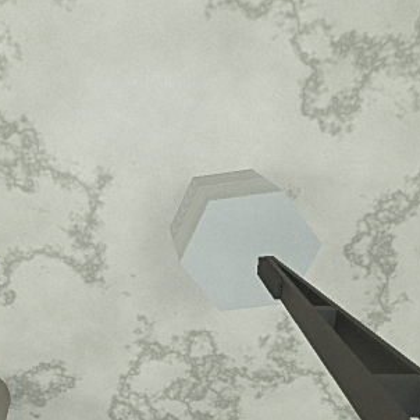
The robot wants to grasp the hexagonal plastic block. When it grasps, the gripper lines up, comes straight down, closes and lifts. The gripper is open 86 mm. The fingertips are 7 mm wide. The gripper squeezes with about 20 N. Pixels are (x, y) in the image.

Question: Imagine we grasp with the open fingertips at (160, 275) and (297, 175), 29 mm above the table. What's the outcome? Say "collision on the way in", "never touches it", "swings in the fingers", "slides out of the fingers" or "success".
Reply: success
